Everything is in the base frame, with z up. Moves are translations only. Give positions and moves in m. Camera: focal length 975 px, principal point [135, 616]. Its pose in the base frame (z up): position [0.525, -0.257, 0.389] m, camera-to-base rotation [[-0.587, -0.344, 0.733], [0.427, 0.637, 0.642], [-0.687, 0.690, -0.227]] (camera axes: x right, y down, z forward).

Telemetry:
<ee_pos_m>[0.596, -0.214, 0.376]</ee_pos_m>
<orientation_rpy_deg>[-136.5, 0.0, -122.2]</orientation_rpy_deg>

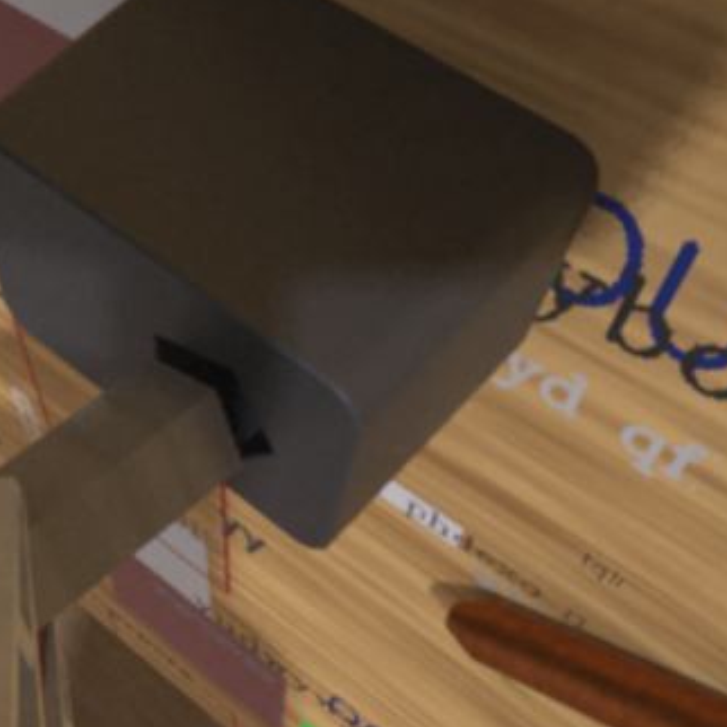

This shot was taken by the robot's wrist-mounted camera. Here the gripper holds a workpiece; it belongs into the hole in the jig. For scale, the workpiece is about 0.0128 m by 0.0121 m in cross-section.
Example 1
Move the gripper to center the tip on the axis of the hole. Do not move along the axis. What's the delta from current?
[0.000, 0.000, 0.000]
